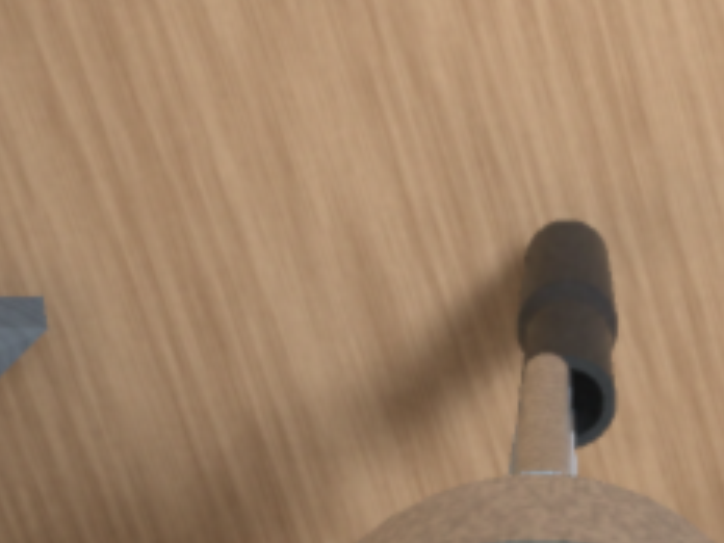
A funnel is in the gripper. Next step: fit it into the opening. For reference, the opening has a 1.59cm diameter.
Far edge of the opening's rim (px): (567, 437)
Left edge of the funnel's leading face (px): (523, 376)
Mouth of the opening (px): (567, 403)
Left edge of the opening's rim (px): (531, 403)
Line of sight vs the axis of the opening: 29.7°

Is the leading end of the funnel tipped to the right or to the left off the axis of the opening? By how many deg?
0.0°

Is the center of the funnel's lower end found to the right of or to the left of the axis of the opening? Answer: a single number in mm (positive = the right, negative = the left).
-4.6

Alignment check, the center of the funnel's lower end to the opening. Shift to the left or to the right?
Right
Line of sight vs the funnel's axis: 28.4°
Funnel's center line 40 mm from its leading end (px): (540, 509)

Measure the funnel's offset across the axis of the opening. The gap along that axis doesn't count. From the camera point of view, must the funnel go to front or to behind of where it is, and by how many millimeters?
To behind, 11.1 mm

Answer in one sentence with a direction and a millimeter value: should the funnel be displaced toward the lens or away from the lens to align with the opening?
It should be displaced 11.1 mm away from the lens.
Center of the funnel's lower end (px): (546, 375)
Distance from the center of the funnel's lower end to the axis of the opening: 12.0 mm
